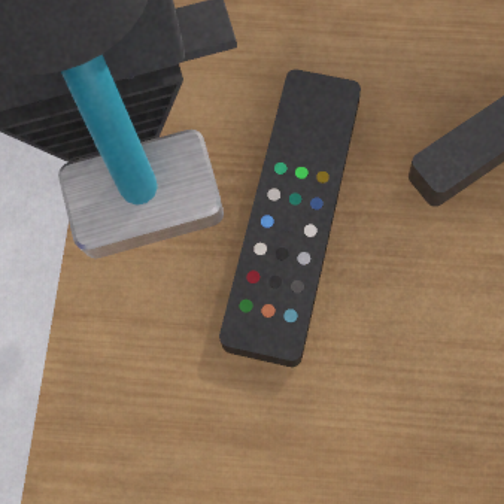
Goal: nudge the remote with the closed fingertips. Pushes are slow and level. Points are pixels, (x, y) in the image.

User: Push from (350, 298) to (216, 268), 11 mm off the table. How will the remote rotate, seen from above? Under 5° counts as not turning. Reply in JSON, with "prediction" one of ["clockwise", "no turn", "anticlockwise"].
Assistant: {"prediction": "clockwise"}
